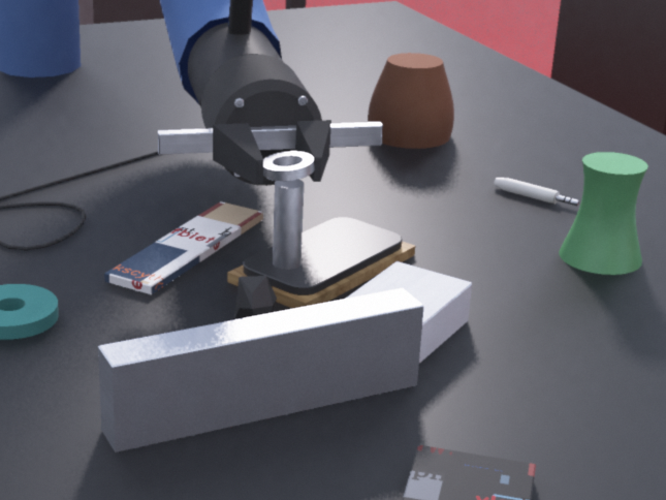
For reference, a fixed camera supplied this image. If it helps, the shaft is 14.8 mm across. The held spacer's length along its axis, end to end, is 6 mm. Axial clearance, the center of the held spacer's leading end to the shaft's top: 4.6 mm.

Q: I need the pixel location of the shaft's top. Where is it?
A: (289, 183)
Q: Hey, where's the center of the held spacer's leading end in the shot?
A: (288, 171)
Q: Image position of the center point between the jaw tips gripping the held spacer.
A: (288, 171)
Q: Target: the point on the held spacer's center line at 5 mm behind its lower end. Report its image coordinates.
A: (287, 162)
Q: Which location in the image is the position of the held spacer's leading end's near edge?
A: (288, 181)
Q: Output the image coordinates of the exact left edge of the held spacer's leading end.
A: (262, 173)
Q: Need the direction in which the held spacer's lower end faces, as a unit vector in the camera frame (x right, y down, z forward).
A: [0.10, 0.89, 0.44]
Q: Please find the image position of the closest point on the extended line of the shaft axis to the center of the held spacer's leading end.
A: (289, 174)
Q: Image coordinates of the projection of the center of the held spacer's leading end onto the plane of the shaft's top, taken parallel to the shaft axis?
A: (288, 180)
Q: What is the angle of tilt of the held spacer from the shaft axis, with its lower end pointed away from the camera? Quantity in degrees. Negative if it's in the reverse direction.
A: 1
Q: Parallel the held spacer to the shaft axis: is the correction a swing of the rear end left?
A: No
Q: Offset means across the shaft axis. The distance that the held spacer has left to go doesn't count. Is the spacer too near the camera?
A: No
